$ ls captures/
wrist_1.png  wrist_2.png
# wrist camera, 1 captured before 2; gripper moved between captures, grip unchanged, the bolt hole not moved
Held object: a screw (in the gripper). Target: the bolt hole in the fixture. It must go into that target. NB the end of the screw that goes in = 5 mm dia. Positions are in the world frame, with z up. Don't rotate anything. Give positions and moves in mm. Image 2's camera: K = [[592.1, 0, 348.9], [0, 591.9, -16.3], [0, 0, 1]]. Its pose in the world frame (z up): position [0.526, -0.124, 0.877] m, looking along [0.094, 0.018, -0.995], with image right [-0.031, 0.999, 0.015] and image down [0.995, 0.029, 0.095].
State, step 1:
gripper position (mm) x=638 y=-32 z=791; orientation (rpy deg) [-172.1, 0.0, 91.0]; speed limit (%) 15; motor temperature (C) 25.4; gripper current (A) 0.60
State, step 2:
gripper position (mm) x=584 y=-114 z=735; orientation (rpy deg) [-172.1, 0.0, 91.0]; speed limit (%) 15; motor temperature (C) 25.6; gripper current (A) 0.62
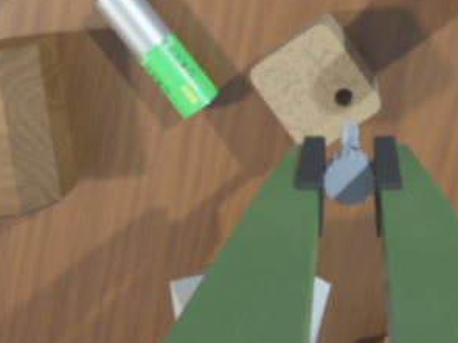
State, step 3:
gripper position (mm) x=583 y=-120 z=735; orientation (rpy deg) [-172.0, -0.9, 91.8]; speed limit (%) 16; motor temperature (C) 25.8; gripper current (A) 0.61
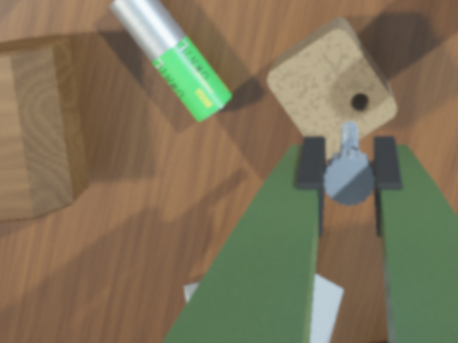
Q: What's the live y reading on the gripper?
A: -120
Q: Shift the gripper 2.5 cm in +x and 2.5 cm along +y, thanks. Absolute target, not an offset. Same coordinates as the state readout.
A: x=608 y=-95 z=735
